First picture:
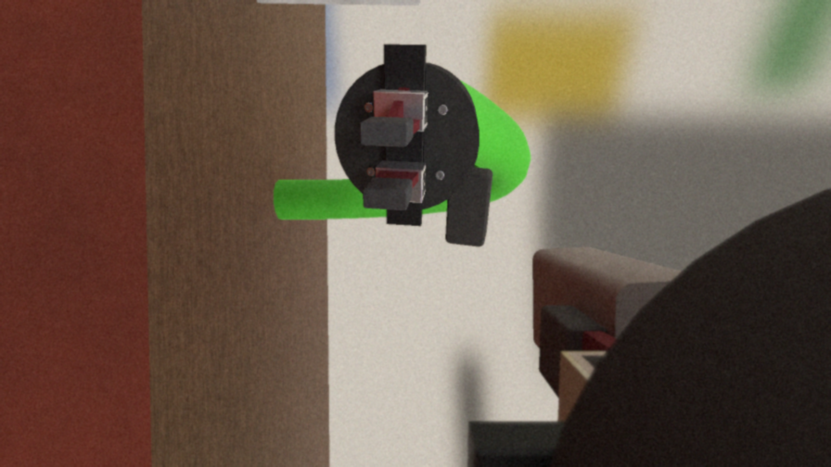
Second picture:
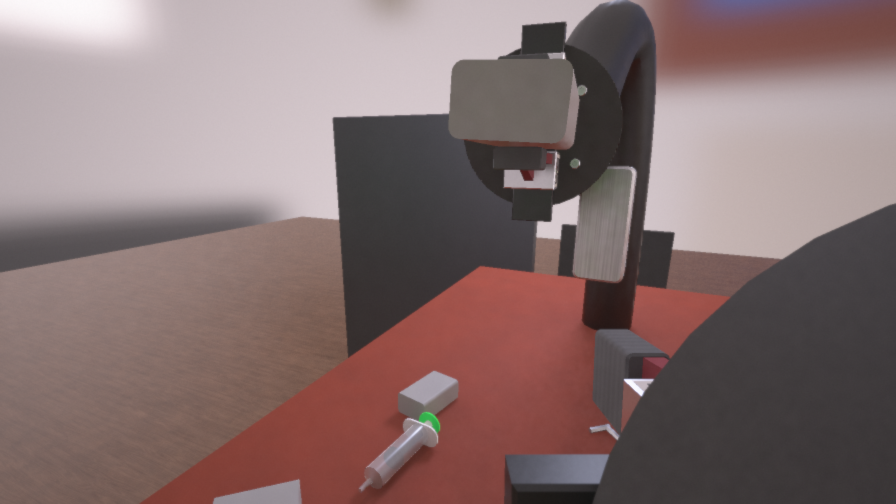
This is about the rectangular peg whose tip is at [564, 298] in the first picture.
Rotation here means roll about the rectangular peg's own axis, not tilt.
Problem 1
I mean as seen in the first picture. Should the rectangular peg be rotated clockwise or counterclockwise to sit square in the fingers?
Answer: clockwise

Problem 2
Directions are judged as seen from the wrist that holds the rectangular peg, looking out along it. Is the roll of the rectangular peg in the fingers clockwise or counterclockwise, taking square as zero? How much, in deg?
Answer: counterclockwise, 3°

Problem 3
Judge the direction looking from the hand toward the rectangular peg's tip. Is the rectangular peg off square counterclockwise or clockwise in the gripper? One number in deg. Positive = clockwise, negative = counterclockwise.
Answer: -3

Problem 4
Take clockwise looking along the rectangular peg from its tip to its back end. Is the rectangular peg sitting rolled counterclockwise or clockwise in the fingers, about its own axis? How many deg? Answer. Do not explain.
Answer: clockwise, 3°
